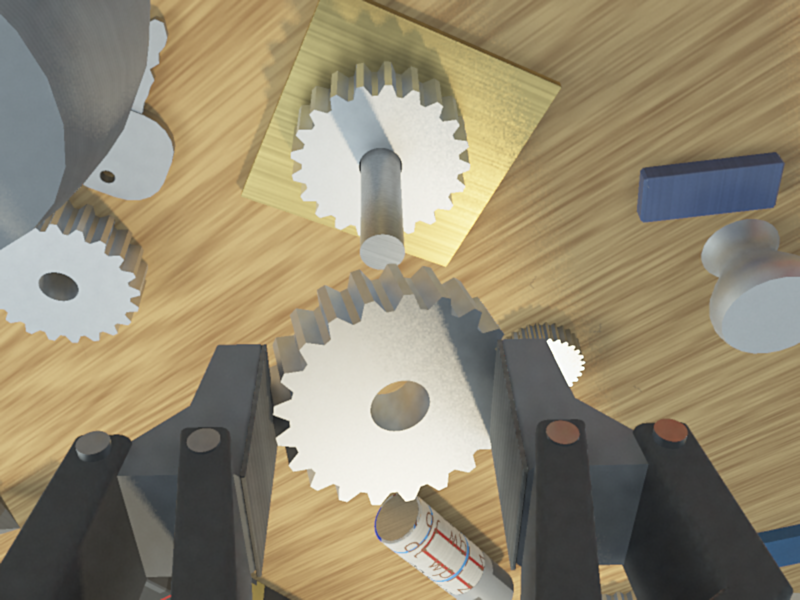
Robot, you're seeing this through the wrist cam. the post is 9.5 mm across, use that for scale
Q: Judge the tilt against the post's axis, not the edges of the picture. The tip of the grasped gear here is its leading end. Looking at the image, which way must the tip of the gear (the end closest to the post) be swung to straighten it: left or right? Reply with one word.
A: right
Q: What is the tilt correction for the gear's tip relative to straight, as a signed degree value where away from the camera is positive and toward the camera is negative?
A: -13°
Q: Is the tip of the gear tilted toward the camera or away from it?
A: away
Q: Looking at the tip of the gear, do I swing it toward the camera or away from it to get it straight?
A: Toward
